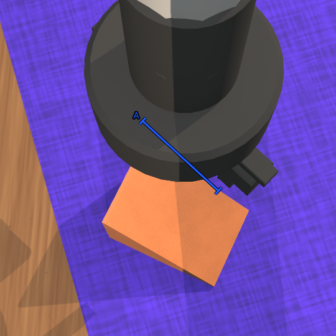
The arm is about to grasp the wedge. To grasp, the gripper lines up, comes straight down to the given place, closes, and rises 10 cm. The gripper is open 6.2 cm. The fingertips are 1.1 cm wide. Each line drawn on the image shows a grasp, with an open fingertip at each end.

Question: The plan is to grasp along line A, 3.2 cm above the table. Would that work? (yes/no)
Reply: no
